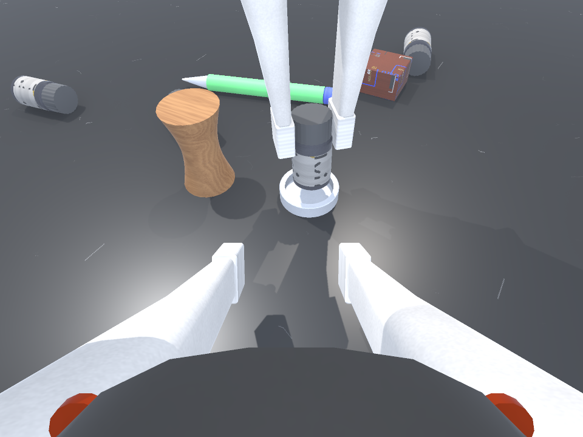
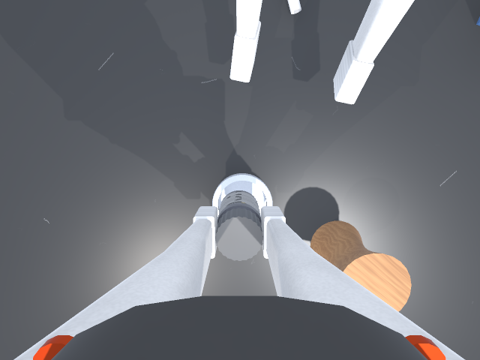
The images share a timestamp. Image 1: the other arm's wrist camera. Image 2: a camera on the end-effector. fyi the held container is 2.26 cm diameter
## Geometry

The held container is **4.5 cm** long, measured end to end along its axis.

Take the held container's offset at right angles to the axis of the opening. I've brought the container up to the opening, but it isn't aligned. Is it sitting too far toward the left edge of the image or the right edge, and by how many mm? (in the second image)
The left edge, 1.8 mm

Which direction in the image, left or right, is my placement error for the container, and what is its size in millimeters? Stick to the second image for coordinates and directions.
Left, 1.8 mm

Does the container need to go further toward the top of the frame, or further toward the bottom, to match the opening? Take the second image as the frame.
Further toward the top

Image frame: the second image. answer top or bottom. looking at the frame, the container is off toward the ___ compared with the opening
bottom

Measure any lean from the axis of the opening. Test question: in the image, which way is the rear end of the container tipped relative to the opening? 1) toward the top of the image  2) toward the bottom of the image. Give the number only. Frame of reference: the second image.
2
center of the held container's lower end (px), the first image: (311, 180)
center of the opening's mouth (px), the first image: (309, 185)
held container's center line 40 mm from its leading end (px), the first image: (311, 121)
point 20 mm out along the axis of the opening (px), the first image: (309, 161)
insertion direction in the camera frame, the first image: [0.03, 0.62, 0.79]
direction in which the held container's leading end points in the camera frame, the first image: [0.04, 0.68, 0.73]
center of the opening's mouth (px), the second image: (242, 204)
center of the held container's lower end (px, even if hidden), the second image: (239, 207)
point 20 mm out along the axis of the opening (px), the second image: (242, 213)
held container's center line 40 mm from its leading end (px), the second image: (239, 235)
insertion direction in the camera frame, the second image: [0.00, -0.16, 0.99]
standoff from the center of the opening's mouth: 3.3 mm
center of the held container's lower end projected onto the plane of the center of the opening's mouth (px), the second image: (239, 206)
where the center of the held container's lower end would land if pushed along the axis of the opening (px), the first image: (311, 183)
